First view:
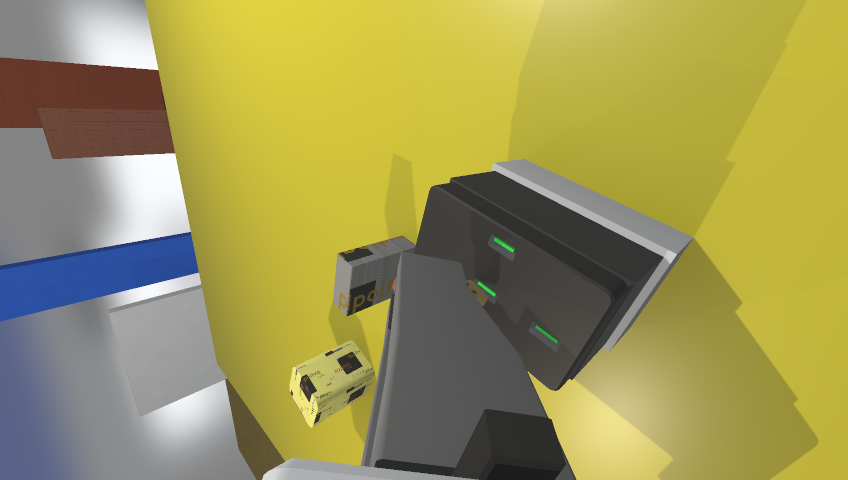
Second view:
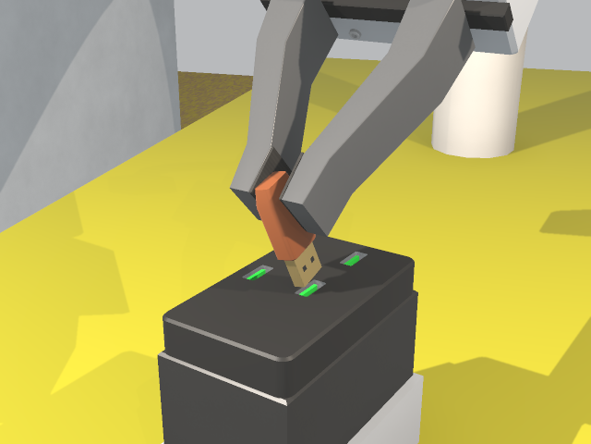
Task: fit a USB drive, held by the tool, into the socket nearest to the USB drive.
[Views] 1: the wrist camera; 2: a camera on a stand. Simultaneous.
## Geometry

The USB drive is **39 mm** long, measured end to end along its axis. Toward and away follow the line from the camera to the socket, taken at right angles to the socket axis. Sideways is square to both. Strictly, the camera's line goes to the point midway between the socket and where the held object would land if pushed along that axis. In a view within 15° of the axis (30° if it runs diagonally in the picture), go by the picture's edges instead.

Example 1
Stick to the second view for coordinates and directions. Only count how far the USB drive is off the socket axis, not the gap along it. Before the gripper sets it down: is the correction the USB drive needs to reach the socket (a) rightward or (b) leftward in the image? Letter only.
a

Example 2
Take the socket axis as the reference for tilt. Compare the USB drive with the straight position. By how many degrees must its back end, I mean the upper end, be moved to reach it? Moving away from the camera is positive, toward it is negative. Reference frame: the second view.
+7°

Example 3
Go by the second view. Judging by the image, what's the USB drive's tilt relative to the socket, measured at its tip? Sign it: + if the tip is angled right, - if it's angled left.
19°

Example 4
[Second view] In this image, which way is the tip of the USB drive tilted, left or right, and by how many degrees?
Right, 19 degrees

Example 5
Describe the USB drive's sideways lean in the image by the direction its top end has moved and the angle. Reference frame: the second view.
Left, 19°
